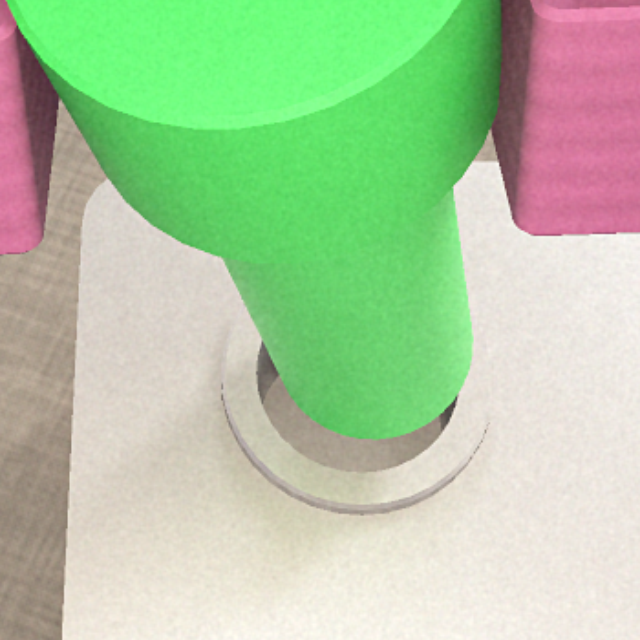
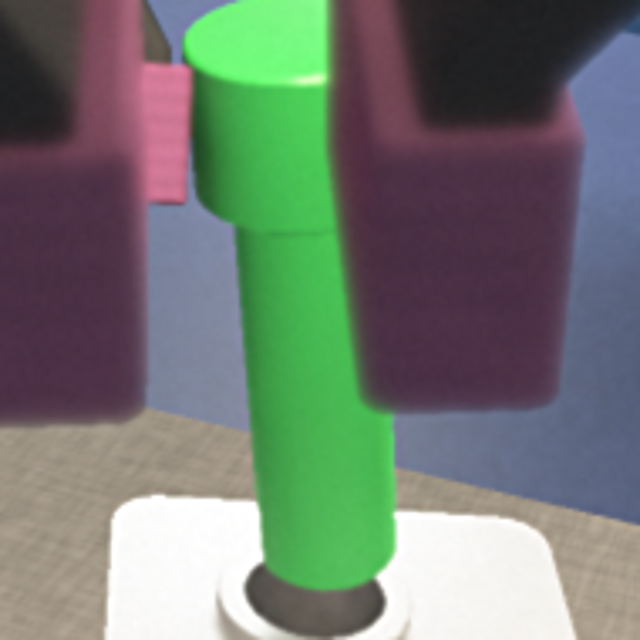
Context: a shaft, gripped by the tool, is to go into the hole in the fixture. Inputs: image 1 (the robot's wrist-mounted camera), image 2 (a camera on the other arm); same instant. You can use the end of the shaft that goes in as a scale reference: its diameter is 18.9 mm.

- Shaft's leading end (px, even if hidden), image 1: (374, 345)
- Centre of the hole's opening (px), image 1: (357, 373)
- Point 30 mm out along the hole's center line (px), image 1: (374, 251)
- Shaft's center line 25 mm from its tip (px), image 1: (344, 249)
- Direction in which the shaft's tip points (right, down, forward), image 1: [0.19, 0.44, 0.88]
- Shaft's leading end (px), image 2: (328, 551)
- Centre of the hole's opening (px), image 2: (314, 593)
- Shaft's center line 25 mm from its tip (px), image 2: (319, 399)
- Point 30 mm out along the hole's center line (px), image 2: (337, 410)
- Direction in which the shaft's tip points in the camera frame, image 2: [0.09, 0.87, 0.48]
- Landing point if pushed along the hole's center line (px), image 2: (323, 593)
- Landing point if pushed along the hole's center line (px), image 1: (370, 370)

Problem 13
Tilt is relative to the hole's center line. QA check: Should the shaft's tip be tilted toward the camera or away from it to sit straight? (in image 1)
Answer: The tip should be tilted 3° toward the camera.

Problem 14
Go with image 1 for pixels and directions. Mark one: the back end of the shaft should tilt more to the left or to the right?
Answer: right

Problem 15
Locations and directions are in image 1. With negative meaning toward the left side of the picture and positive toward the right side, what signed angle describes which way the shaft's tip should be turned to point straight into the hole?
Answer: -8°

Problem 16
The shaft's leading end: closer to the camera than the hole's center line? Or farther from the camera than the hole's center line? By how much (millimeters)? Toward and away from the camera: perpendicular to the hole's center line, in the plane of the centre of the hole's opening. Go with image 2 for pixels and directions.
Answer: 0.4 mm farther
